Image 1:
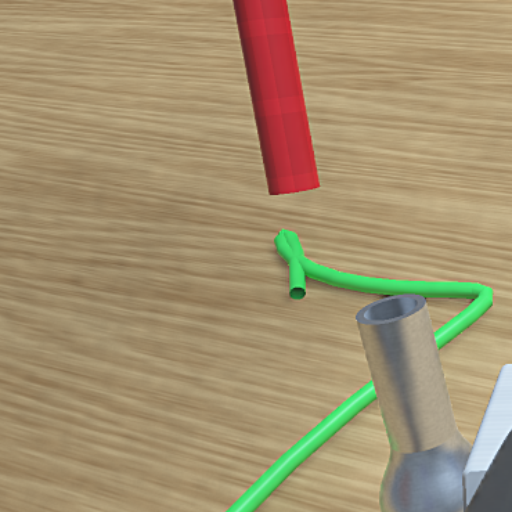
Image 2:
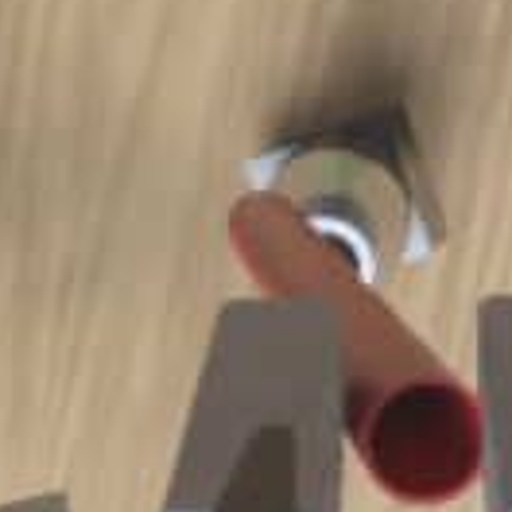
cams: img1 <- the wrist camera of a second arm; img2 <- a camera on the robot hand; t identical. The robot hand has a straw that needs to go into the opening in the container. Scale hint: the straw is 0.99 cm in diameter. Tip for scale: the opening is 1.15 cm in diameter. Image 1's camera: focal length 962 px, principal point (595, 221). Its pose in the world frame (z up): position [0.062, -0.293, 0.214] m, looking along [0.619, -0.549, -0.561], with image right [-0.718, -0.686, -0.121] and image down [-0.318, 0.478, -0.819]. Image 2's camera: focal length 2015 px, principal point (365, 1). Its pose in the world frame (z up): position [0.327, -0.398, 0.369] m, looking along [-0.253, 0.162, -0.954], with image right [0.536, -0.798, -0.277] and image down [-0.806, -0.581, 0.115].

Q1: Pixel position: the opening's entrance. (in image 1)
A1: (390, 308)

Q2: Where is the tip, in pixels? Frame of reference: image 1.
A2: (294, 190)

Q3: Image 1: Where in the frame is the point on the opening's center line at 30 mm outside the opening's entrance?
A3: (356, 176)

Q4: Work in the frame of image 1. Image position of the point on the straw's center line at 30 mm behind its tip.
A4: (267, 40)

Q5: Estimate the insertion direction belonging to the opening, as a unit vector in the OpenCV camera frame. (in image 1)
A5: [0.17, 0.94, 0.31]

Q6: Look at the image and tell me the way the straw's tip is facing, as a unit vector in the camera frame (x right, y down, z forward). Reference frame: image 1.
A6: [0.13, 0.98, 0.15]

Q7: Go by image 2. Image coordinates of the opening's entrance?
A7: (322, 268)

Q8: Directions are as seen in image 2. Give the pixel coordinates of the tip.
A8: (263, 226)

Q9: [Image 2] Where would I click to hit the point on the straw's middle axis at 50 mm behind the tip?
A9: (308, 286)

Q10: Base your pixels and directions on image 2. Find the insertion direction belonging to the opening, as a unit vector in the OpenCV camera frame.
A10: [0.02, -0.02, 1.00]

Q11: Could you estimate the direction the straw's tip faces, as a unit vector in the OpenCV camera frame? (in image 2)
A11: [-0.15, -0.02, 0.99]

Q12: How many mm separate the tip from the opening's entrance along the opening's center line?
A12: 30 mm

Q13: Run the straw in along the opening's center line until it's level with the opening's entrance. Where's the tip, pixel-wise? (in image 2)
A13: (277, 199)

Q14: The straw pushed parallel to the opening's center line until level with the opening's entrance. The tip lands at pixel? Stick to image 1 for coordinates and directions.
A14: (332, 326)

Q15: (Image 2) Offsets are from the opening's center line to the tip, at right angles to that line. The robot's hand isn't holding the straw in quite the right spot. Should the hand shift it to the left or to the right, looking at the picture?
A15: It should shift it to the right.

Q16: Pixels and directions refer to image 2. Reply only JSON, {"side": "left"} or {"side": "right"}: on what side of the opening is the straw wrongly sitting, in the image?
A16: {"side": "left"}

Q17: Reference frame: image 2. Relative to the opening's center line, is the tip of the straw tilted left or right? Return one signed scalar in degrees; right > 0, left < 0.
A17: -10

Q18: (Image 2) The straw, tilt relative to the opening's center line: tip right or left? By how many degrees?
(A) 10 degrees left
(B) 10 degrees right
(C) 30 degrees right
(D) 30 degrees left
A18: A

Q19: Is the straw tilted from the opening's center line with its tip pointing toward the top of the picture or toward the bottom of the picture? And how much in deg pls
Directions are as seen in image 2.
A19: 0 degrees

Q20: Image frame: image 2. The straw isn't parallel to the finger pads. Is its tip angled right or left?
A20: left

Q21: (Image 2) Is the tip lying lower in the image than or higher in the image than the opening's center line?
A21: higher
